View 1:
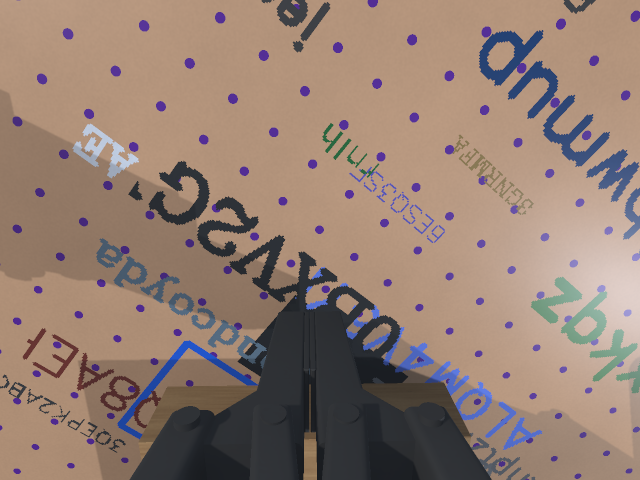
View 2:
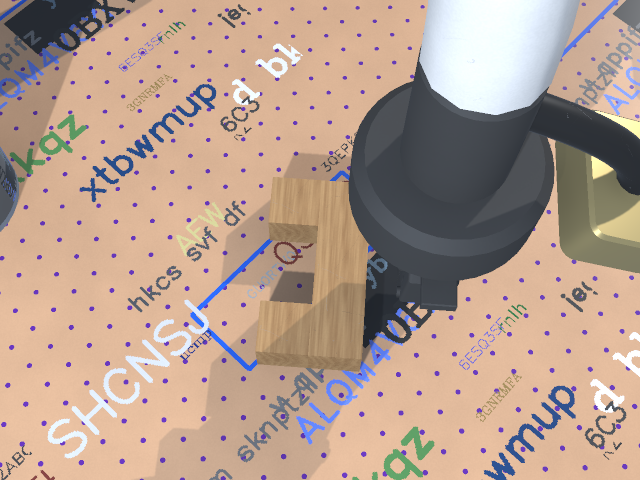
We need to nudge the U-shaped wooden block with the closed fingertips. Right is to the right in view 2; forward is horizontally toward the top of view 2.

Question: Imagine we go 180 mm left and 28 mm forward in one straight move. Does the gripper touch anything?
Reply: Yes.
